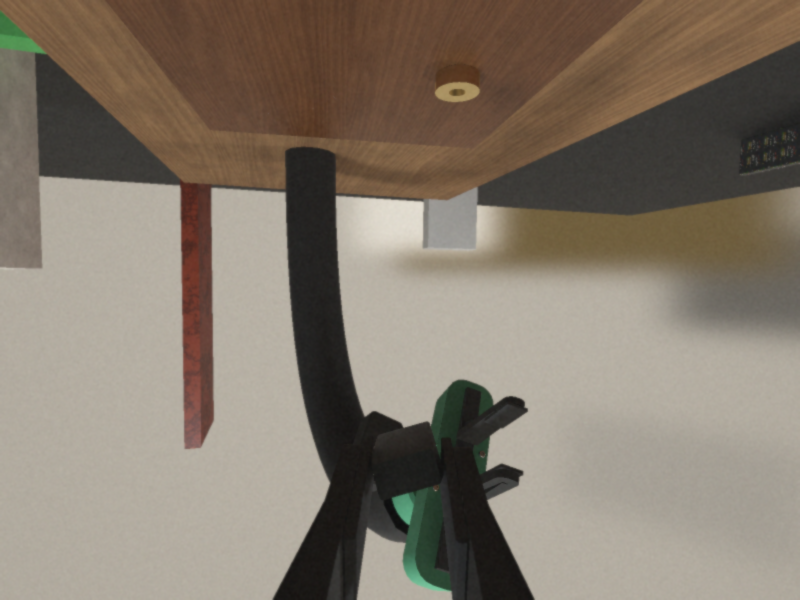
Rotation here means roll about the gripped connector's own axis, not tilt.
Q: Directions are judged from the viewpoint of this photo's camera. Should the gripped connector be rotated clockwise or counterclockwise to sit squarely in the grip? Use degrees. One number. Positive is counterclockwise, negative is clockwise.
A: -17
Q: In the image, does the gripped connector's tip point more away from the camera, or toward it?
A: Away
